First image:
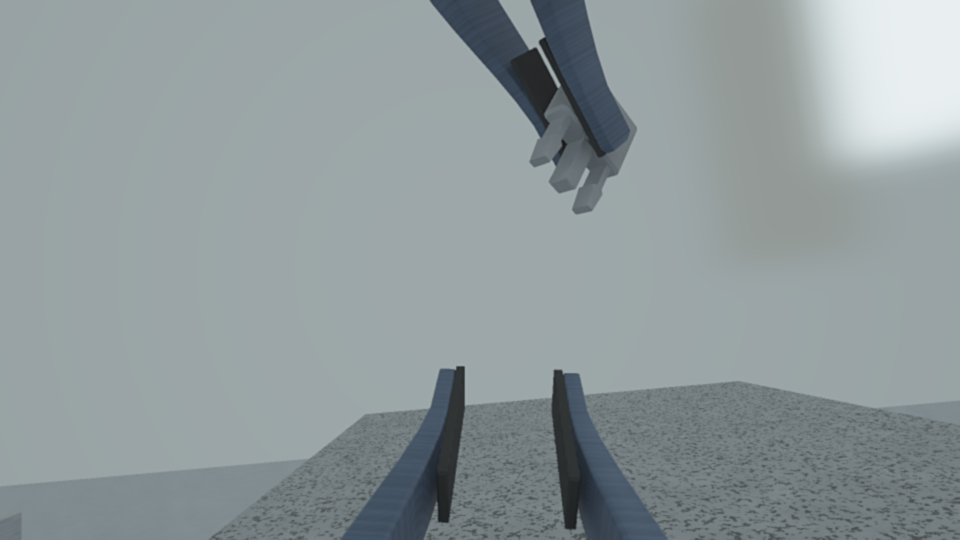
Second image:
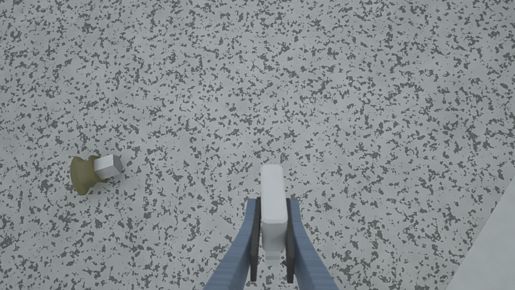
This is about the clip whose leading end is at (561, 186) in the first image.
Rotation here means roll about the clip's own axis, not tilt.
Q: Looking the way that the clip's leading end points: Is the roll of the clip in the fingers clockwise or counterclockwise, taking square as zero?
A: Counterclockwise
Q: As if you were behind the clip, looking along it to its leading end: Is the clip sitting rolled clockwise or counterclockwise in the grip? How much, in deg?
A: 4° counterclockwise
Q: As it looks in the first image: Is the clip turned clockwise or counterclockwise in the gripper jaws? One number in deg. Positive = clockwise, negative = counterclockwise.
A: 4
